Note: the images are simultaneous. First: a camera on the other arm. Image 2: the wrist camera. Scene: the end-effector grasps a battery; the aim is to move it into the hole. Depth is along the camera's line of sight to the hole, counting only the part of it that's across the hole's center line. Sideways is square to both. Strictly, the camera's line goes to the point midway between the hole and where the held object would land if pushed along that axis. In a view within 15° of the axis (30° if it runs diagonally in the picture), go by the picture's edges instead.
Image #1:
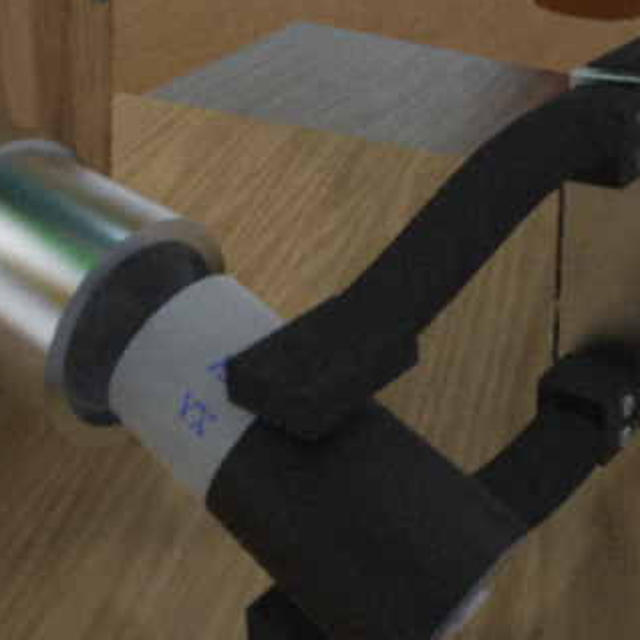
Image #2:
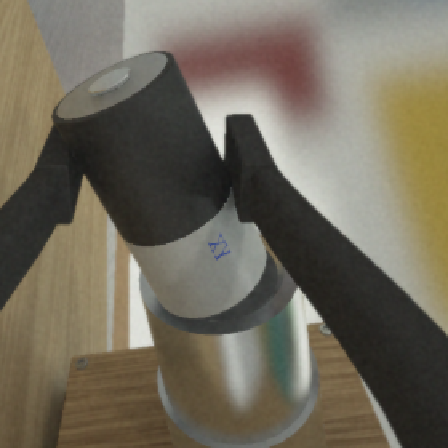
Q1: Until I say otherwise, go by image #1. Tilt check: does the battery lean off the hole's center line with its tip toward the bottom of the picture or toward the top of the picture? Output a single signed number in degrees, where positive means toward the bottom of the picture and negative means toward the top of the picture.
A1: -10

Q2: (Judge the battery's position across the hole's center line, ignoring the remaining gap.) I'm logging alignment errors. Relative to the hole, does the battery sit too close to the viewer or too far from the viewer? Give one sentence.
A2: It sits too far from the viewer.

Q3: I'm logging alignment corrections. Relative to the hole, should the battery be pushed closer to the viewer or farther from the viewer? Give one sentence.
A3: It should be pushed closer to the viewer.

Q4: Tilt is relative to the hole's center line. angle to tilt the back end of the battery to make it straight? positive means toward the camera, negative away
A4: +10°

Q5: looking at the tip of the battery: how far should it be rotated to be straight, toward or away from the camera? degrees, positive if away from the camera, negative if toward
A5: +10°
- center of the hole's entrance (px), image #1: (141, 335)
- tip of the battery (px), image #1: (174, 344)
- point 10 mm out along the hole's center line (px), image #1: (181, 360)
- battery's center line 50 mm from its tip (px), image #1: (397, 555)
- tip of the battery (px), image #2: (209, 268)
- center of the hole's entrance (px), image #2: (217, 268)
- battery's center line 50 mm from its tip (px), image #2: (131, 121)
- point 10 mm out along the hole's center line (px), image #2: (211, 240)
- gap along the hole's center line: 4.1 mm
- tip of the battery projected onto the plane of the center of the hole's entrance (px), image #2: (211, 280)
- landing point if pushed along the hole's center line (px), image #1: (158, 334)
